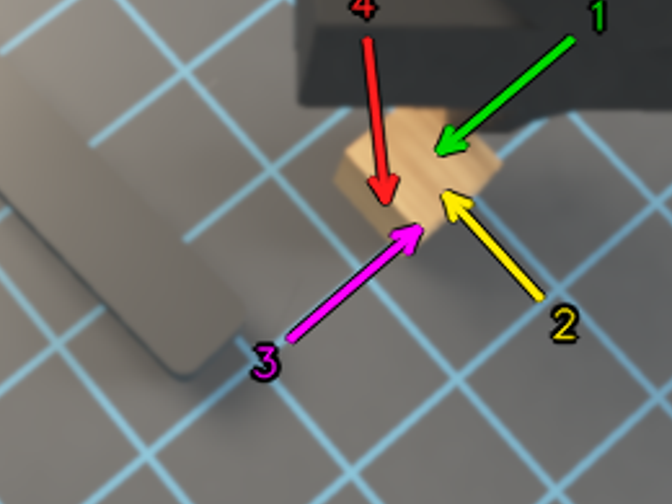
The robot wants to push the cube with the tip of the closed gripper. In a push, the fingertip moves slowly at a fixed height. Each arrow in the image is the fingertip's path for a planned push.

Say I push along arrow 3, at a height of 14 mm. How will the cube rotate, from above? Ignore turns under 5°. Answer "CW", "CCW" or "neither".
CCW
